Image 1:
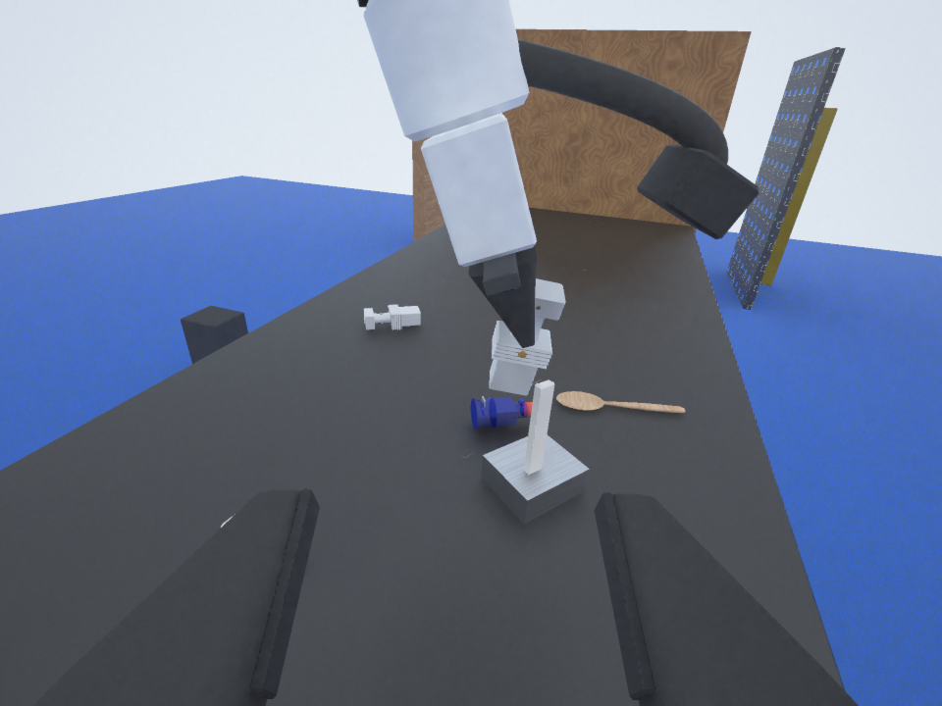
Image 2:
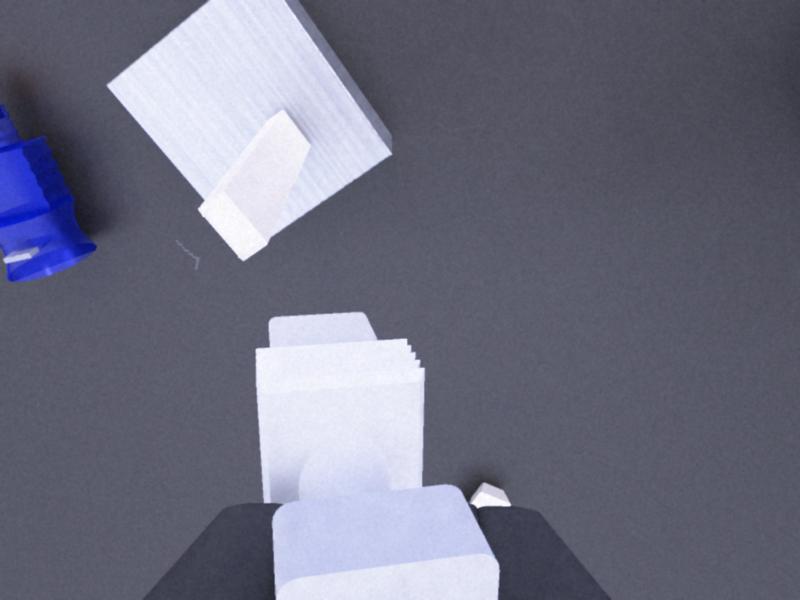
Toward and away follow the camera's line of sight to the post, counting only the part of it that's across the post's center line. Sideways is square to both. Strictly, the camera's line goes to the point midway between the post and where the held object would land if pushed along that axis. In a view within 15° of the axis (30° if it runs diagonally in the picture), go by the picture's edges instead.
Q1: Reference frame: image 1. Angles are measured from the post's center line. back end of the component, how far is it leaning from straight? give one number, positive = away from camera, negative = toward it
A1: -10°
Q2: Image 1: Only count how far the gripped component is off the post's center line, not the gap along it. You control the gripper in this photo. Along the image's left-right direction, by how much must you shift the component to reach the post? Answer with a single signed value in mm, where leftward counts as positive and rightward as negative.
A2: -20.7 mm
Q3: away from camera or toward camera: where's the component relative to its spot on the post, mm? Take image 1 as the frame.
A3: toward camera, 17.1 mm
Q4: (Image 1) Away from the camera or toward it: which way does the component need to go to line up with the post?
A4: away
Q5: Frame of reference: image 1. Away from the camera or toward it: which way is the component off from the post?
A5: toward
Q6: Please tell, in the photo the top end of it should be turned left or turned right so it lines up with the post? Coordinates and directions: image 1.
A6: left
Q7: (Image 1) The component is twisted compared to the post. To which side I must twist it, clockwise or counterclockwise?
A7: Counterclockwise
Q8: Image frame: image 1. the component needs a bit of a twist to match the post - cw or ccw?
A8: ccw
